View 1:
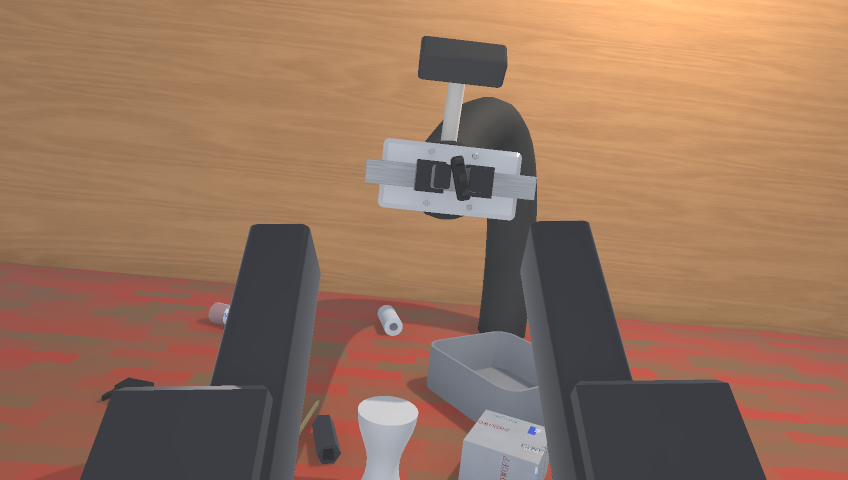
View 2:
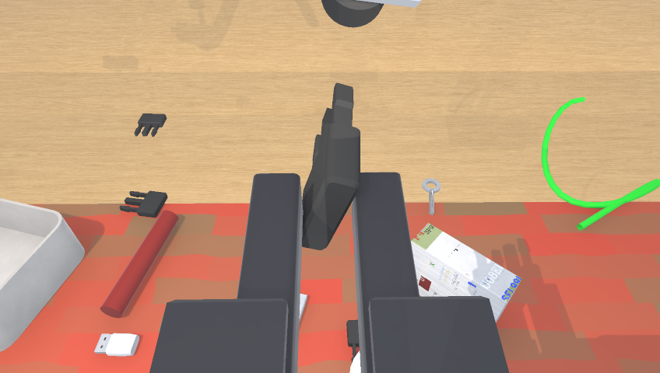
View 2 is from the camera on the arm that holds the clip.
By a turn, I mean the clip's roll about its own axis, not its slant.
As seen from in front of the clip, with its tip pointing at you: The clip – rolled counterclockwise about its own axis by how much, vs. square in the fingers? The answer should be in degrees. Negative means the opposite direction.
17
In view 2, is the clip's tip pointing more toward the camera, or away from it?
Away
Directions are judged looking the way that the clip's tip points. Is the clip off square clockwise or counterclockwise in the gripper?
Clockwise
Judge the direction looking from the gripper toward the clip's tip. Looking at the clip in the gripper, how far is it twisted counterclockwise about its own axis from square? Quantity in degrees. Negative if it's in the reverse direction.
-17
